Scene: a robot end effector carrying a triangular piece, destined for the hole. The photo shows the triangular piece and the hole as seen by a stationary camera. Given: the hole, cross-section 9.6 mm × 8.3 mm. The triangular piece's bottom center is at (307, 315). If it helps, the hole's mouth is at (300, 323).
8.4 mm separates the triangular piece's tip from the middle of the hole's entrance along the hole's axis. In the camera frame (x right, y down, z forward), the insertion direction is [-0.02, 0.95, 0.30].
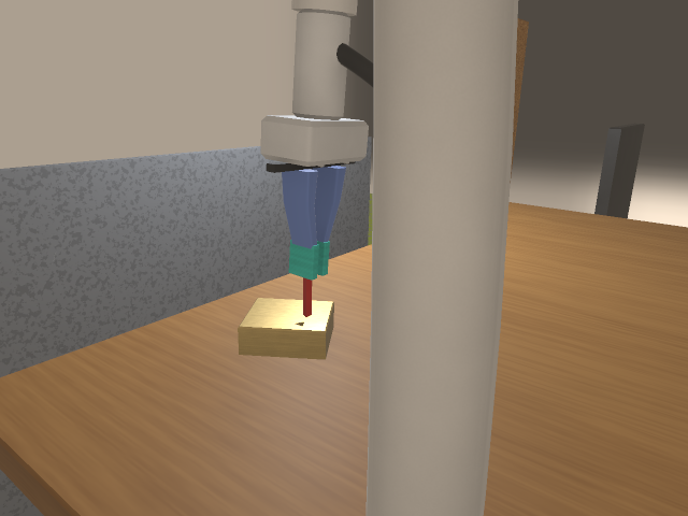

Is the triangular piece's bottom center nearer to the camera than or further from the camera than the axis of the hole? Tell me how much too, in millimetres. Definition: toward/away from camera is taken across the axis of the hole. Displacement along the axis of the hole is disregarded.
Hard to tell from this view: somewhere between 5 mm nearer and 6 mm further. A closer look or another angle would help.

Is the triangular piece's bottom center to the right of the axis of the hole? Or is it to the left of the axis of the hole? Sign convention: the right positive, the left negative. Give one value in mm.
6

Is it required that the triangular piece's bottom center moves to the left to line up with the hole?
yes

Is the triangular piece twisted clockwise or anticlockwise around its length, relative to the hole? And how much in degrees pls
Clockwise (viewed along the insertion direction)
Can't tell exactly from this view: probably between 64 deg clockwise and 7 deg clockwise. I'd look again from closer, or from another side.
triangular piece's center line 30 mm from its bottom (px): (307, 284)
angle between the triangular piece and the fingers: 3 deg
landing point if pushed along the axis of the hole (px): (307, 324)
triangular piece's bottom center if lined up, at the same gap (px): (300, 315)
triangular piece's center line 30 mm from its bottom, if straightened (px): (306, 283)
